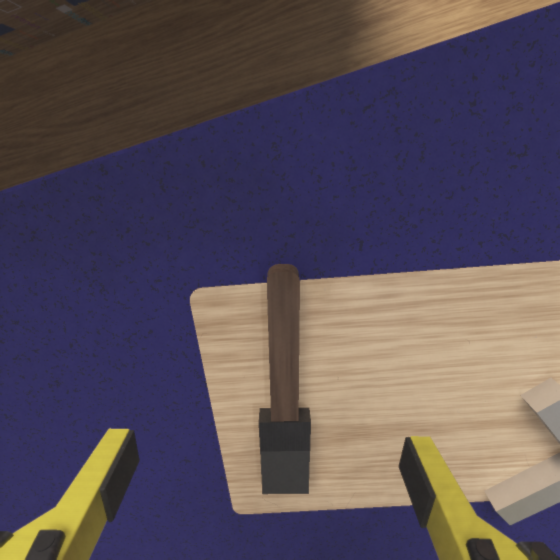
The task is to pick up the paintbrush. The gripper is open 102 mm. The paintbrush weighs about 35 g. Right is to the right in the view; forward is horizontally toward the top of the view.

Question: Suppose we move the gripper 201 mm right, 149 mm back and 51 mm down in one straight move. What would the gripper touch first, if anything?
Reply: Nothing

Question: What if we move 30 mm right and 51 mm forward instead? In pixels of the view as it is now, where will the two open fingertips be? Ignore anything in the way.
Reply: [202, 330] and [513, 339]

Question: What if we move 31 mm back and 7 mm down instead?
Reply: [155, 483] and [385, 488]

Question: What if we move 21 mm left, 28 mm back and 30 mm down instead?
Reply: [127, 435] and [331, 440]

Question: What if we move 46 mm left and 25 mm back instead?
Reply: [36, 488] and [283, 493]

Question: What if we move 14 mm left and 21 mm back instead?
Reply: [111, 482] and [359, 488]

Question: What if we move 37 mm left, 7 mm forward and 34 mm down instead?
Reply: [84, 373] and [300, 379]

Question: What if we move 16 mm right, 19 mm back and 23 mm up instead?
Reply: [168, 542] and [463, 548]
